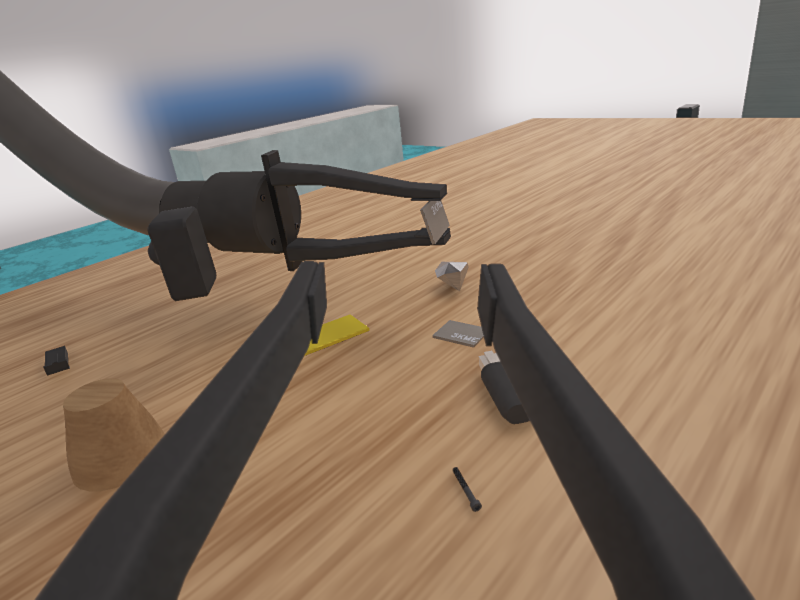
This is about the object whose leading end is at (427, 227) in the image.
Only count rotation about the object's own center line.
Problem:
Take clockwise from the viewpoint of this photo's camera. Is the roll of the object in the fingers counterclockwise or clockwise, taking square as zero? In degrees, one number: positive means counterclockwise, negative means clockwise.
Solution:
14
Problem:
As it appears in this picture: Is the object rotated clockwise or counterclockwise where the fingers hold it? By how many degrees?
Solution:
Counterclockwise, 14°
